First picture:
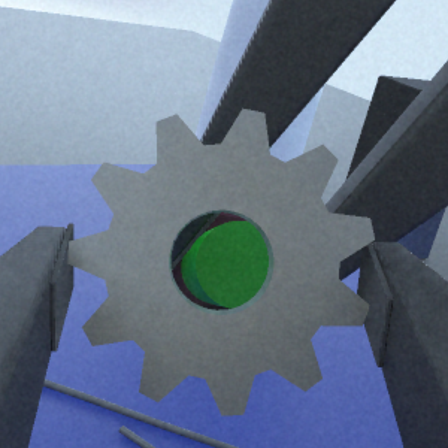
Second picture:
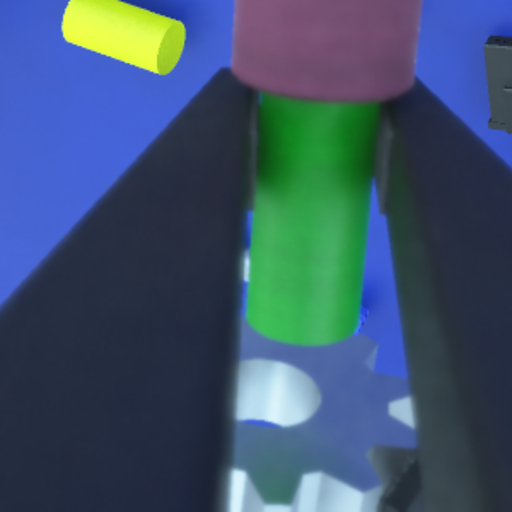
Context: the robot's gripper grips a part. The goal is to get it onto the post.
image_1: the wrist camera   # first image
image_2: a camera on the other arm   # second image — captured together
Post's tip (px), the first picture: [239, 265]
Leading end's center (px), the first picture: [219, 261]
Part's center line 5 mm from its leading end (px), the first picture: [220, 262]
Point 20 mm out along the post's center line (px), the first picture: [262, 262]
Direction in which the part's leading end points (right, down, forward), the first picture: [0.02, -0.04, 1.00]
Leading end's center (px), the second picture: [265, 391]
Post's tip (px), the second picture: [302, 317]
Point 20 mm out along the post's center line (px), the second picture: [289, 476]
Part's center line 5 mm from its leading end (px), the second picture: [261, 428]
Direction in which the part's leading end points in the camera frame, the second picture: [0.12, -0.92, -0.37]
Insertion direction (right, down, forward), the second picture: [0.07, -0.95, -0.29]
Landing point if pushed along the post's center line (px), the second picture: [272, 305]
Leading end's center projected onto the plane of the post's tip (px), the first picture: [210, 262]

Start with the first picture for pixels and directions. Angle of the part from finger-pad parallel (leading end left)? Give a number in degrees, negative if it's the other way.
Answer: -1

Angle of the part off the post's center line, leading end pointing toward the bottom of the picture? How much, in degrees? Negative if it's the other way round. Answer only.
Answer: -2

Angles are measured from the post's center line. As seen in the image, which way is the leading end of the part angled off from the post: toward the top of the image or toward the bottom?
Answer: top

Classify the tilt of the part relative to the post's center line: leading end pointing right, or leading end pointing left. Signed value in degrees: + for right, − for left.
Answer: 5

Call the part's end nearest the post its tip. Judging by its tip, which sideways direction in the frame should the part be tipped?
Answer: Left

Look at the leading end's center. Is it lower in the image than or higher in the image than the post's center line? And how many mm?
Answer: Higher, 0.3 mm

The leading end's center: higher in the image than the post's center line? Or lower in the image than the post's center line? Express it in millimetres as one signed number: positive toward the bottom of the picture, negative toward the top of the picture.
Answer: -0.3
